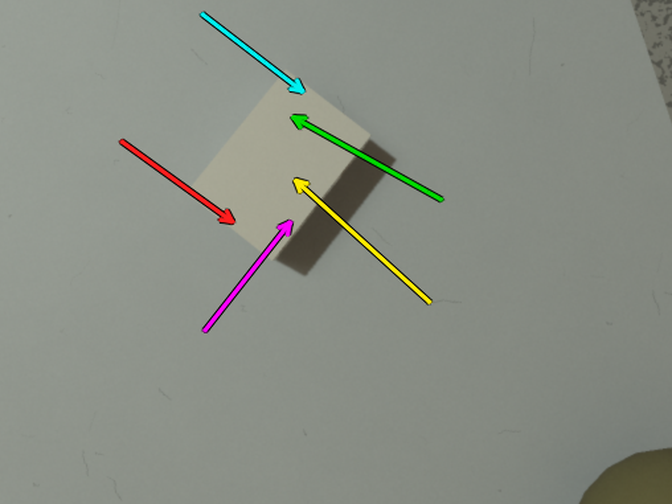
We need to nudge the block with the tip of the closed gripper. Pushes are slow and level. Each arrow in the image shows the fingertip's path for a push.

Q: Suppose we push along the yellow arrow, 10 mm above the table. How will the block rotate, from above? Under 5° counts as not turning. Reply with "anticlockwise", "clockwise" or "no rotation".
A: no rotation
